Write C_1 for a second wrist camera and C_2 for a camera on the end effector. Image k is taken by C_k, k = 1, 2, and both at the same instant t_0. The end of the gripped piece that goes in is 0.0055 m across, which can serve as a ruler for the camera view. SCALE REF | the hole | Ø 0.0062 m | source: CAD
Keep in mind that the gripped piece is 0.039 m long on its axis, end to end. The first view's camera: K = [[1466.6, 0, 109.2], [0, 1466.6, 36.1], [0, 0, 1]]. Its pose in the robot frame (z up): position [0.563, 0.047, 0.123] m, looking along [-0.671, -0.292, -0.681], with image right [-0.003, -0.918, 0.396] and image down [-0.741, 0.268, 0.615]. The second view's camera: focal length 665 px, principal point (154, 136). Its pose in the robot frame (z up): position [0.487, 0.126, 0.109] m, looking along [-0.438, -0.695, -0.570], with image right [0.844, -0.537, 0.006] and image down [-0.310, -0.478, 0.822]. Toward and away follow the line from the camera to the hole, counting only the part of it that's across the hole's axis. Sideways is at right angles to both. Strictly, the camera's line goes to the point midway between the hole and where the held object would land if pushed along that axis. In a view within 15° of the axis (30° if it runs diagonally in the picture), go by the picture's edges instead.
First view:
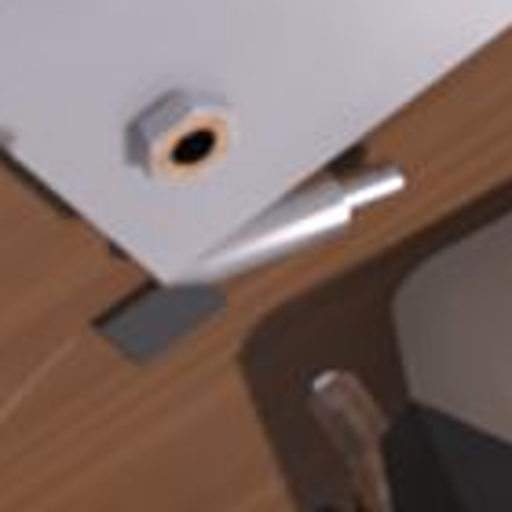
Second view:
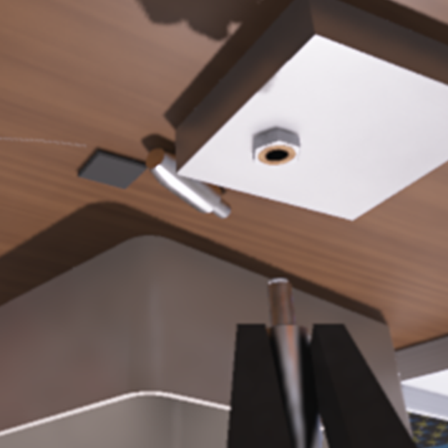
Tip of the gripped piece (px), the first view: (327, 384)
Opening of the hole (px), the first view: (193, 147)
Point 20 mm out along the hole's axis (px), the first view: (274, 271)
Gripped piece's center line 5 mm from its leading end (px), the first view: (354, 422)
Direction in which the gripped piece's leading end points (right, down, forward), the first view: [-0.46, -0.62, 0.64]
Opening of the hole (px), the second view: (276, 155)
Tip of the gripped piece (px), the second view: (278, 281)
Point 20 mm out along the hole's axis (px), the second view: (286, 227)
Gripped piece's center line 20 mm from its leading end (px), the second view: (288, 374)
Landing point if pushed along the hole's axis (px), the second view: (263, 158)
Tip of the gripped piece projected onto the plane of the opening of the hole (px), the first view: (188, 168)
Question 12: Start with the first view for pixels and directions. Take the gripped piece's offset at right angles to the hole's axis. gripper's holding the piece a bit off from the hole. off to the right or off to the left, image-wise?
to the left
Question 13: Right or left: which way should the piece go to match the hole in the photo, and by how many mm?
Right, 2 mm
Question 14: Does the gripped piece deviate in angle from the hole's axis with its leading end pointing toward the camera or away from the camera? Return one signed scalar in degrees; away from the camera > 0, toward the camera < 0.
-3
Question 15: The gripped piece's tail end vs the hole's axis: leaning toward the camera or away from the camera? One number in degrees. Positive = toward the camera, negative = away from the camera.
-3
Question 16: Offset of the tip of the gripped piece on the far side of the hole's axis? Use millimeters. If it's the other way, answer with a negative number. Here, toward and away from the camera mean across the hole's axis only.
+3
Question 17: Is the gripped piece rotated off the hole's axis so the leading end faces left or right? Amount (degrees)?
3 deg left
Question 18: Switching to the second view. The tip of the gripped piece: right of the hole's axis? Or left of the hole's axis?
Left
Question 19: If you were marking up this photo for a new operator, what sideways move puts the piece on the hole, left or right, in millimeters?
Right, 3 mm
